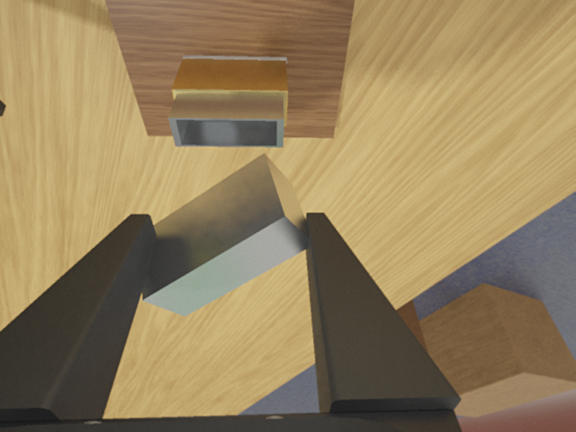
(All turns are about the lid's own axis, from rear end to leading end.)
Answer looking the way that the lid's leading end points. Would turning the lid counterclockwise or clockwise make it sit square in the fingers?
clockwise
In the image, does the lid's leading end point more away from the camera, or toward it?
away
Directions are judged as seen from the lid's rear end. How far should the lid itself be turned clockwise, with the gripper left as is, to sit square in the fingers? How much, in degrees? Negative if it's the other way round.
31
